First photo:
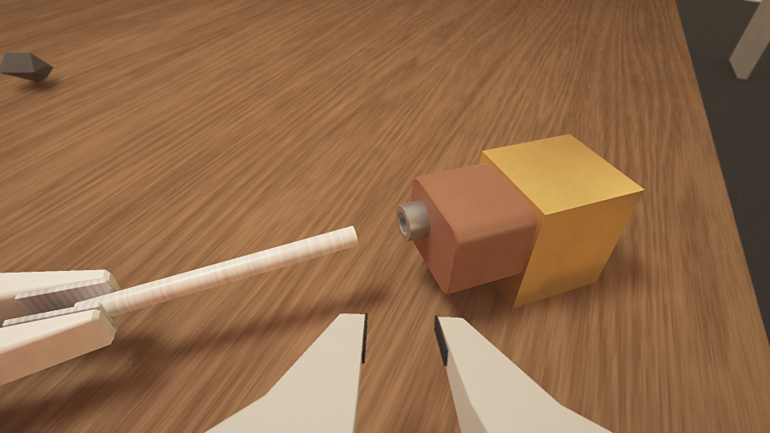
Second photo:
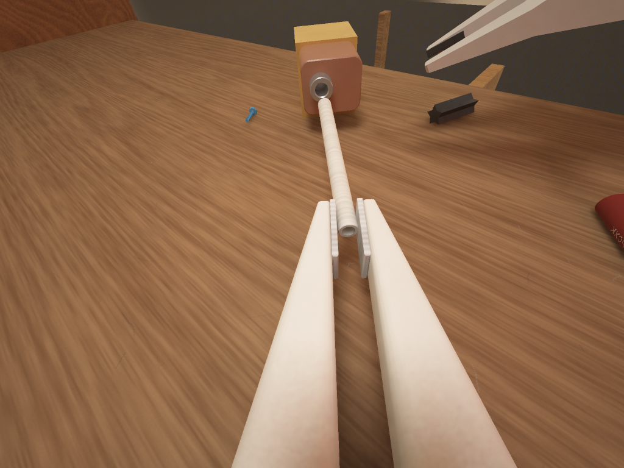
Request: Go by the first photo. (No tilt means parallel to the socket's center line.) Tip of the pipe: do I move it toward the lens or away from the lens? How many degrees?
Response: Away from the lens, 2°

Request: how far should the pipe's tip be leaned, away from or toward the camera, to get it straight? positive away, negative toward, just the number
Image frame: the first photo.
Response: +2°

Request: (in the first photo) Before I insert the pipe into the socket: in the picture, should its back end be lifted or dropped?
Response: Lifted

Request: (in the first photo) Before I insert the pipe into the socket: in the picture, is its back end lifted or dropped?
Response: Dropped

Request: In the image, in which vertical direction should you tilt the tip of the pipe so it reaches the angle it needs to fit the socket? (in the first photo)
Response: Down
